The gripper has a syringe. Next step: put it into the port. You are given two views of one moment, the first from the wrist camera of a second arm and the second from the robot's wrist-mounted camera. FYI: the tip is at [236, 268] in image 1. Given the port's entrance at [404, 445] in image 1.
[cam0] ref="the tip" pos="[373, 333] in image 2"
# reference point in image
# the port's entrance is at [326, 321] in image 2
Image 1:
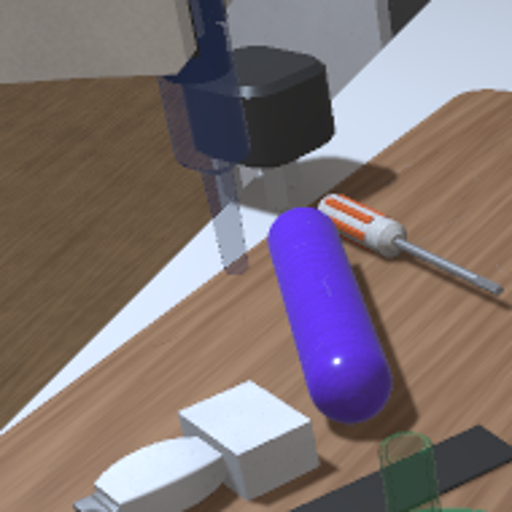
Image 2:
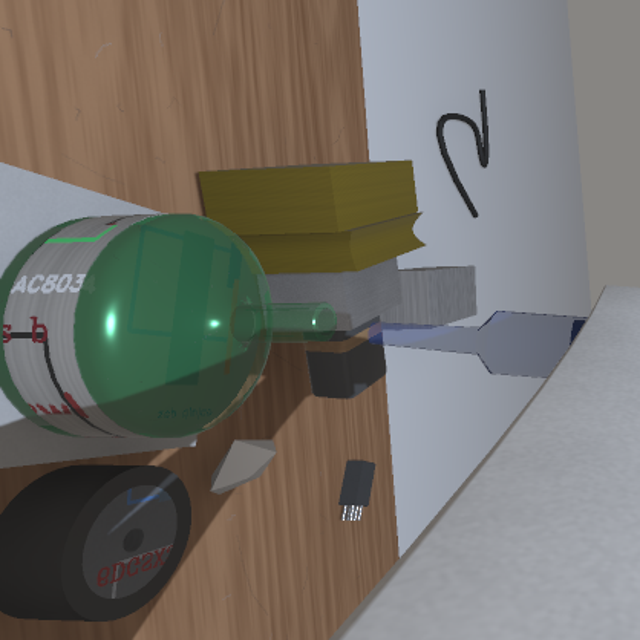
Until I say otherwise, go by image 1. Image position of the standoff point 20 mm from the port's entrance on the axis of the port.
[390, 348]
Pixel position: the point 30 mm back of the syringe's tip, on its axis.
[205, 117]
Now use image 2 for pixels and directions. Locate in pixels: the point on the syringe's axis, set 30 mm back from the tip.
[527, 344]
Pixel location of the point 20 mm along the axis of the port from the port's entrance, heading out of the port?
[403, 320]
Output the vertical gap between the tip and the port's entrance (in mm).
29 mm
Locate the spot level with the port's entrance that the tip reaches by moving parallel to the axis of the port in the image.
[231, 335]
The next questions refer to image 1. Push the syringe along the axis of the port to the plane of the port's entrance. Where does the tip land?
[265, 408]
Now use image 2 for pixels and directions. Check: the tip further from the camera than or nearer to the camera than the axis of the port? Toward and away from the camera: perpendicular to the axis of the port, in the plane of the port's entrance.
Nearer
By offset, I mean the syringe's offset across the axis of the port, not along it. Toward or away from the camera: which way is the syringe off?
Toward the camera
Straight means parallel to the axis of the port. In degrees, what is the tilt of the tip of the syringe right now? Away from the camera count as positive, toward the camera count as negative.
-5.8°
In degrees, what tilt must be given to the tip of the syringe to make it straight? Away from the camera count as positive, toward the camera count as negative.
+5.8°
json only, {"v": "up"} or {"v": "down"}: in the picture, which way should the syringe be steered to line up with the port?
{"v": "up"}
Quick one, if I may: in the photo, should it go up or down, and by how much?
Up, 3 mm
